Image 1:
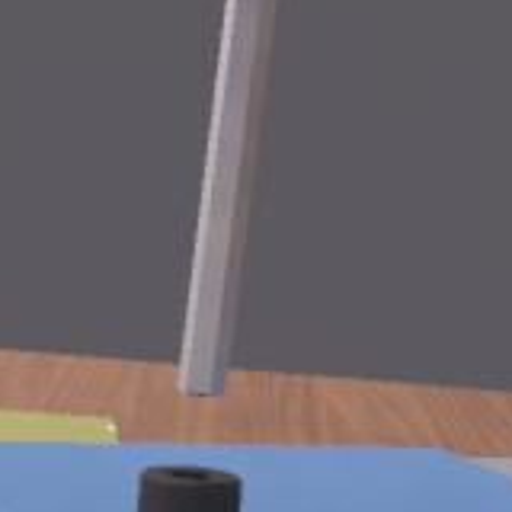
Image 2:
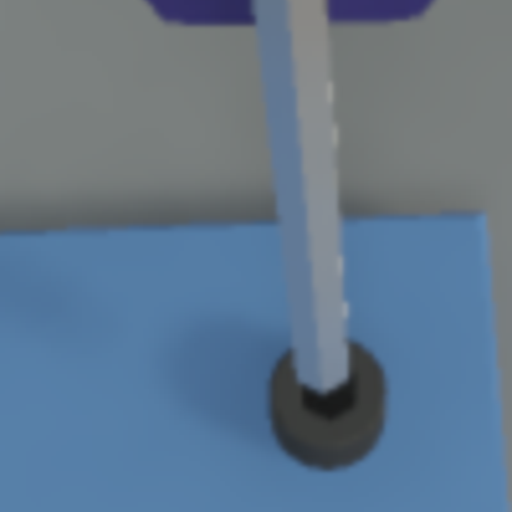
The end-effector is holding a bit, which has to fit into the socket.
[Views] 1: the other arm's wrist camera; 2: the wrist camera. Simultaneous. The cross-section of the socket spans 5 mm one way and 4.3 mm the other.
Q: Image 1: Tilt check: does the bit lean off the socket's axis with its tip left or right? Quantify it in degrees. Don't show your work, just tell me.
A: Left, 2.6°
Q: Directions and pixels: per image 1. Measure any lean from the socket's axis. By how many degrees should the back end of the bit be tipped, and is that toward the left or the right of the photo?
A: 2.6°, toward the left.
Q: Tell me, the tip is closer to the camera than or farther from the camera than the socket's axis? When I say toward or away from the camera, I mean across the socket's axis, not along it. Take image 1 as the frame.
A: Farther
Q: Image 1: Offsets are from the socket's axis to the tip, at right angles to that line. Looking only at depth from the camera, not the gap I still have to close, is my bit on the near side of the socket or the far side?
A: It's on the far side.
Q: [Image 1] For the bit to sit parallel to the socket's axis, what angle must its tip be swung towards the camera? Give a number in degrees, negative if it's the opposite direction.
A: 1.1
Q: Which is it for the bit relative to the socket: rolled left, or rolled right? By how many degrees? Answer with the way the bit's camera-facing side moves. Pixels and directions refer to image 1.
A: Left, 1.5°
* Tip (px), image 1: (201, 393)
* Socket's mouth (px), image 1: (191, 474)
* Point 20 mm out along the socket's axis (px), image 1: (209, 262)
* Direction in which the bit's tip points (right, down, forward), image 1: [-0.13, 0.98, 0.17]
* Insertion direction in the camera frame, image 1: [-0.08, 0.99, 0.15]
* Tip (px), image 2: (322, 367)
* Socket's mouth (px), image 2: (328, 389)
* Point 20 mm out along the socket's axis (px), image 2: (330, 300)
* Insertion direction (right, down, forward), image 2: [0.02, 0.36, 0.93]
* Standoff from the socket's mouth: 0.76 cm
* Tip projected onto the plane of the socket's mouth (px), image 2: (321, 398)
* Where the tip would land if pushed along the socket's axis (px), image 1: (194, 472)
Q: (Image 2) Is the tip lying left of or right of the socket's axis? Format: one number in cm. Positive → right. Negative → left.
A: -0.05
